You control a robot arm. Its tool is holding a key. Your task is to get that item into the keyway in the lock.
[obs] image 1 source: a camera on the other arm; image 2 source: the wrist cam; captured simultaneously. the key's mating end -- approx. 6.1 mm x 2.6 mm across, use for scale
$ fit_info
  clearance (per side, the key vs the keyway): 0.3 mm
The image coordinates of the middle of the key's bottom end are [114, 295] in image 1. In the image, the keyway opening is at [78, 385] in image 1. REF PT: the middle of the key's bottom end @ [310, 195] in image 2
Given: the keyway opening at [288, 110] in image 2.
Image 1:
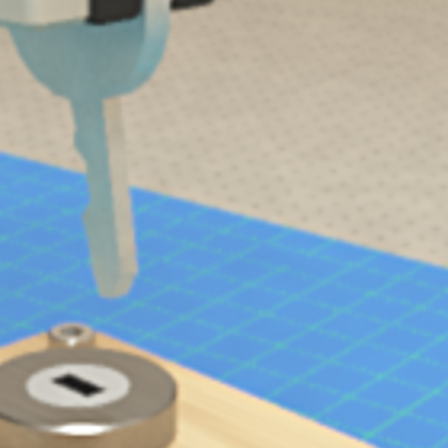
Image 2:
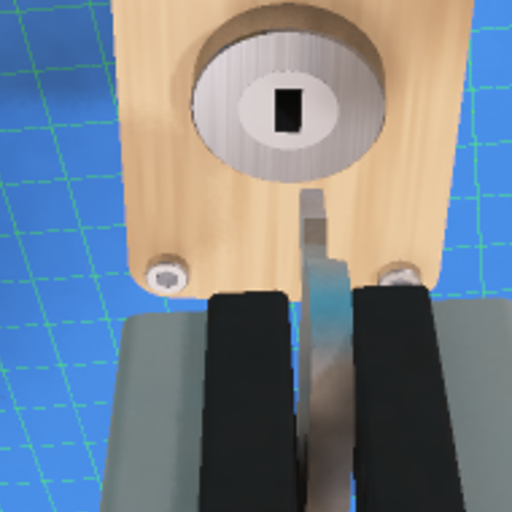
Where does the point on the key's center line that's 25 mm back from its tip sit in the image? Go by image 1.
[92, 81]

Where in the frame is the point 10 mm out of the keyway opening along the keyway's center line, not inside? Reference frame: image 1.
[77, 307]

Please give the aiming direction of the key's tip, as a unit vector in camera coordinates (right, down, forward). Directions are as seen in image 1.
[0.08, 0.96, 0.26]

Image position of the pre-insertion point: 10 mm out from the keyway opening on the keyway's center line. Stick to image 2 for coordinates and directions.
[286, 164]

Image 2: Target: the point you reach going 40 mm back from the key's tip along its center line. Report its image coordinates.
[325, 435]

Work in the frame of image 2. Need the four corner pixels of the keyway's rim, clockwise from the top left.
[275, 88], [302, 88], [300, 132], [274, 132]

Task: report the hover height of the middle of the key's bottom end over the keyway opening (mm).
11.7 mm

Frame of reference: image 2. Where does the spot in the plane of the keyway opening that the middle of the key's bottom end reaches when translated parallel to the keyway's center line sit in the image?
[311, 131]

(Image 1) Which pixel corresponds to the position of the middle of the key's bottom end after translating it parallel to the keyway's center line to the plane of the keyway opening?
[114, 386]

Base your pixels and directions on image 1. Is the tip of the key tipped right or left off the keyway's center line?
Right

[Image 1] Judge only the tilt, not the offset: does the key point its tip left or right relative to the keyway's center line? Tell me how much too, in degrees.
Right, 6 degrees

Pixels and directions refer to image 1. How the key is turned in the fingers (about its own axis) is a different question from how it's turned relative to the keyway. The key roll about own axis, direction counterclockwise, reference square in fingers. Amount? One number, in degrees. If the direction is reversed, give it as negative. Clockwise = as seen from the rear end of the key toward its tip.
-5

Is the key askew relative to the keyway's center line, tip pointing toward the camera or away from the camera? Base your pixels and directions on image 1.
Toward

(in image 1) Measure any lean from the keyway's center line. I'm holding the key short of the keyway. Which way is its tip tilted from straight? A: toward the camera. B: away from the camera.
A

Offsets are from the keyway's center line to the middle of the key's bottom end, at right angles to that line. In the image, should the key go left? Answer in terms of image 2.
Yes

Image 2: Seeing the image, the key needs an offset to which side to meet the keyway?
The left

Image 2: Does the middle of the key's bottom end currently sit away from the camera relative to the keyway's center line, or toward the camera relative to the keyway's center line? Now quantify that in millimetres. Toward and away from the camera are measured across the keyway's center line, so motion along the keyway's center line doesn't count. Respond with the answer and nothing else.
Away, 3.2 mm

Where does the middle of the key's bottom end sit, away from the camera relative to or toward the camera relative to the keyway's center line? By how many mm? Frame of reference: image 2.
Away, 3.2 mm
